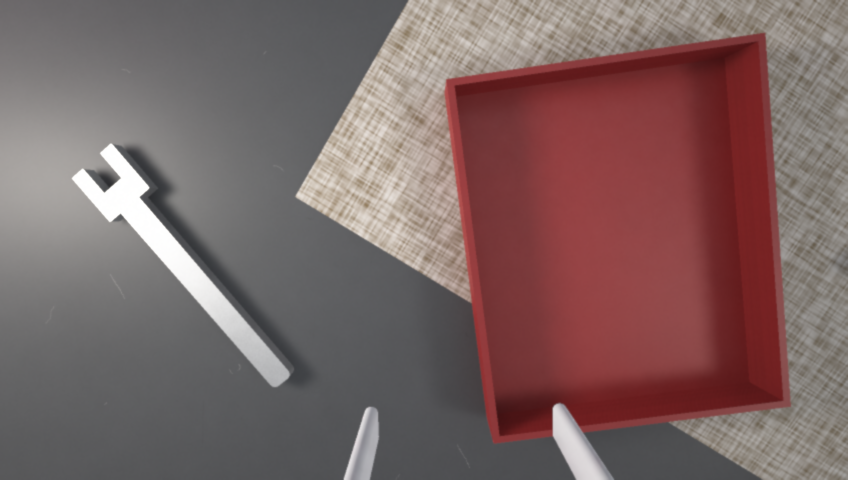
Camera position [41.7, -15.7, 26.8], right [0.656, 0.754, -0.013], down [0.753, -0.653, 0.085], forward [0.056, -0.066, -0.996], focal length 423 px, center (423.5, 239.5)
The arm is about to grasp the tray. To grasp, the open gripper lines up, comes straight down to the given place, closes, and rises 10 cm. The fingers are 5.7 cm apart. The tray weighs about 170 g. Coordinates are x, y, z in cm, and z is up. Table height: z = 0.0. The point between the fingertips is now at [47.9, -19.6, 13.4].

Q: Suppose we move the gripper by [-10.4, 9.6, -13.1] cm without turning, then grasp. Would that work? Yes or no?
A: No
